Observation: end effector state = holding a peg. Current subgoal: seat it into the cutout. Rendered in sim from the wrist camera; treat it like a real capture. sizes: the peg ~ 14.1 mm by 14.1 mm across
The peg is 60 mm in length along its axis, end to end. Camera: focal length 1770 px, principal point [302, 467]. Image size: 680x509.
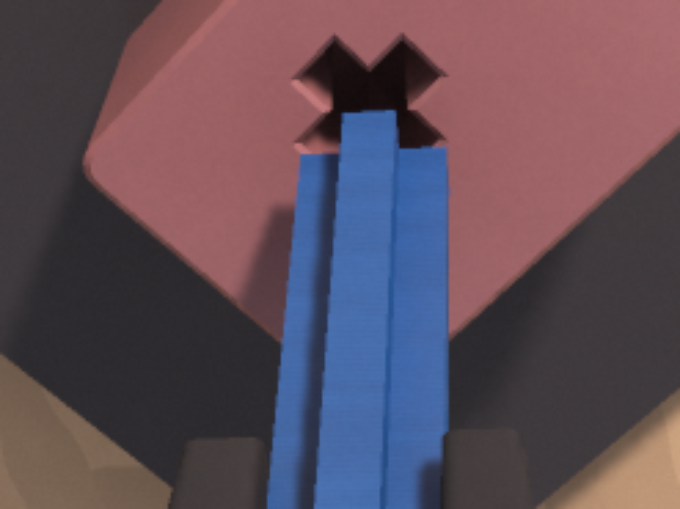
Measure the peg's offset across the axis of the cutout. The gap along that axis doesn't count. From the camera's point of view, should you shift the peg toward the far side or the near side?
The near side
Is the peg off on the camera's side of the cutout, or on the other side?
the other side
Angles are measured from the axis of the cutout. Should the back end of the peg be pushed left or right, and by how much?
Right, 3°
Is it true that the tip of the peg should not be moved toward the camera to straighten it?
Yes
